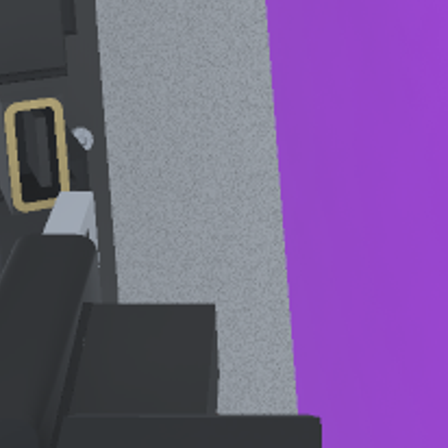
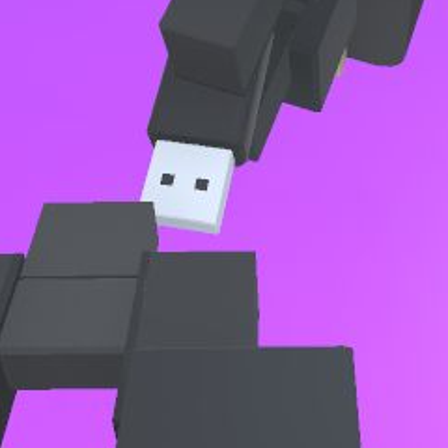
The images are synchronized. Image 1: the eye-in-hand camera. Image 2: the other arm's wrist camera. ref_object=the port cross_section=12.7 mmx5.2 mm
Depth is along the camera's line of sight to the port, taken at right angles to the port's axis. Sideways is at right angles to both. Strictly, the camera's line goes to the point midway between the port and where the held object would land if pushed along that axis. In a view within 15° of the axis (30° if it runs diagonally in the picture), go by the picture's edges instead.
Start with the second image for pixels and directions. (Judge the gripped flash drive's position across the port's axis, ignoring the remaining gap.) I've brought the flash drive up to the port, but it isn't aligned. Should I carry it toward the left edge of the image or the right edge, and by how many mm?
The left edge, 10.8 mm

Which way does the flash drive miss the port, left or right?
right

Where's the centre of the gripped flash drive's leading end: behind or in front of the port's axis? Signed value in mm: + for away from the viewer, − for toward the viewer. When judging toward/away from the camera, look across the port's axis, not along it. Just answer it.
1.5

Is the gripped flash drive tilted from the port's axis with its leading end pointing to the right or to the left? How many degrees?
left, 5°

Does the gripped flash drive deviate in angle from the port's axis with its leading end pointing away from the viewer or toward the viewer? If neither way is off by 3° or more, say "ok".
away

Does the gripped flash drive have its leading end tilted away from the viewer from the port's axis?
yes

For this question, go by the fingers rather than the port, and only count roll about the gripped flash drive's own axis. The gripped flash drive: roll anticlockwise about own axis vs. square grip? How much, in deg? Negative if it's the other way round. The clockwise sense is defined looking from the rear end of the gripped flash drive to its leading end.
0
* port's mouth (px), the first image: [37, 155]
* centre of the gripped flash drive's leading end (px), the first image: [79, 230]
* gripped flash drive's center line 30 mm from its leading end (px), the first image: [23, 391]
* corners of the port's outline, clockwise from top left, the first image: [13, 111], [53, 105], [61, 197], [22, 204]
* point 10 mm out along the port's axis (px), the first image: [52, 178]
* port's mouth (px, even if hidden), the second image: [102, 222]
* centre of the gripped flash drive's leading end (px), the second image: [177, 223]
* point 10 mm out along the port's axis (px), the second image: [114, 173]
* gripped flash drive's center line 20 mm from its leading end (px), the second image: [207, 104]
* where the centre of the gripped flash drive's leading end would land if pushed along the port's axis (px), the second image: [175, 241]
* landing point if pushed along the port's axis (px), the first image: [74, 221]
